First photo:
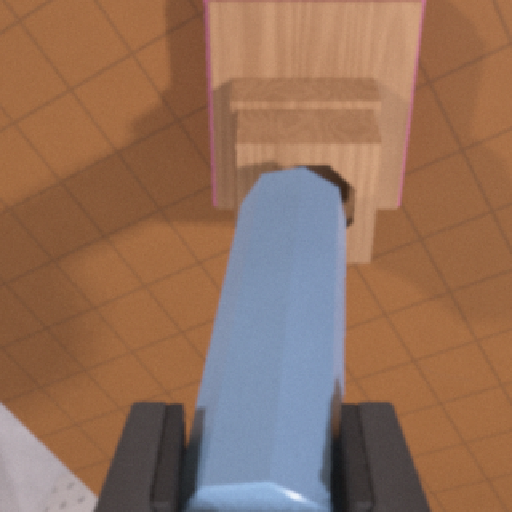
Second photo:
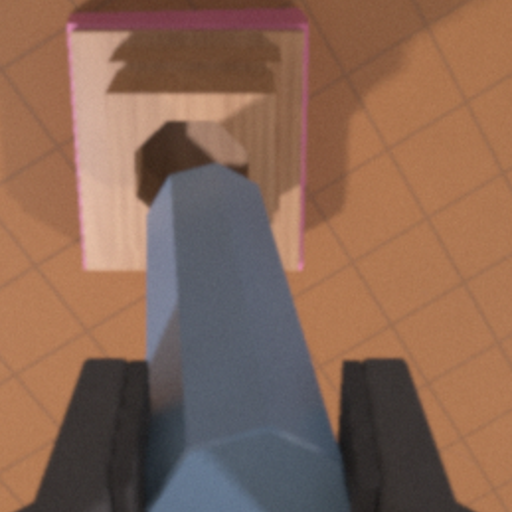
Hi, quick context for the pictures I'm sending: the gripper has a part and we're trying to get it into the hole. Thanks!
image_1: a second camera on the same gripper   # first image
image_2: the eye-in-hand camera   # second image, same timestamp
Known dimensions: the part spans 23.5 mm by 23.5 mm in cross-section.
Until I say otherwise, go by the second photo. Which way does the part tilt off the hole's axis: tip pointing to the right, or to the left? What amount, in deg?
left, 5°

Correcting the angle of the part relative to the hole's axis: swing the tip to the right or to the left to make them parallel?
right

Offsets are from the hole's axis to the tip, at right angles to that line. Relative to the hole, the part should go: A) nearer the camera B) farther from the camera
A

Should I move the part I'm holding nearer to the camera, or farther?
I should move it nearer.

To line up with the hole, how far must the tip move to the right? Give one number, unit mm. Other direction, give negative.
-4.6

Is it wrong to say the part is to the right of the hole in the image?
No

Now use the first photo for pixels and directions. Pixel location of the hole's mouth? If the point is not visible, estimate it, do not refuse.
[306, 206]

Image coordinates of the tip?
[293, 212]

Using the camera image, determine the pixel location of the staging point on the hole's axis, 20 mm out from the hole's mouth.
[310, 251]

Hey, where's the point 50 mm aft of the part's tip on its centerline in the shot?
[277, 352]

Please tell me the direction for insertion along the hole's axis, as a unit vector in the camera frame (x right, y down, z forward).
[0.00, -0.60, 0.80]

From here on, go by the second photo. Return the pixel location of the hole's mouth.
[191, 174]

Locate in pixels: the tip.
[208, 219]

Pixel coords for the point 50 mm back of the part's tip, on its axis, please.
[227, 343]

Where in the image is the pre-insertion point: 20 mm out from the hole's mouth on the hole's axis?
[186, 209]

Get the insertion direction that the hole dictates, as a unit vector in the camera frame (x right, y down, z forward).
[0.00, -0.36, 0.93]

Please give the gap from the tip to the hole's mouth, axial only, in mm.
11.6 mm

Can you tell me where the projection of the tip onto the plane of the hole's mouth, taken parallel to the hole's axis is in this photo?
[210, 199]

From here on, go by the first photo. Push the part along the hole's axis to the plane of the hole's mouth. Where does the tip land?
[292, 187]

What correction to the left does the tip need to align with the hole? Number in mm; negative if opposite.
-3.3

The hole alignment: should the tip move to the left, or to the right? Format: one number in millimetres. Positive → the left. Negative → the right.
-3.3

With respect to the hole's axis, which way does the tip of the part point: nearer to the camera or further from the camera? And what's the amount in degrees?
further, 1°
